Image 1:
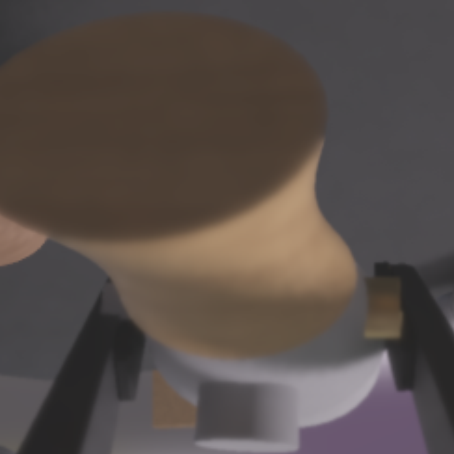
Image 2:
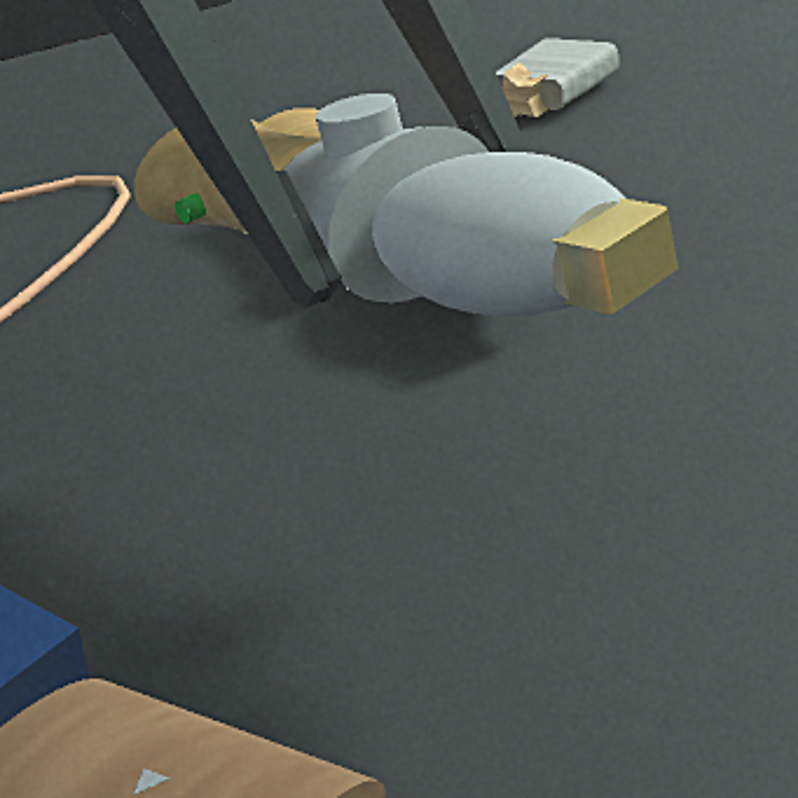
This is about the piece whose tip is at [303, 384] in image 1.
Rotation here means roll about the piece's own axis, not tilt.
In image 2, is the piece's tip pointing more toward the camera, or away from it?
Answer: toward

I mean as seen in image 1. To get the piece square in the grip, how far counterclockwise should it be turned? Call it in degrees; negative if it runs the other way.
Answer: 5

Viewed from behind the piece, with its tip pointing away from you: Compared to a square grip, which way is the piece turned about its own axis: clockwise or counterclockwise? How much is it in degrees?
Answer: clockwise, 5°
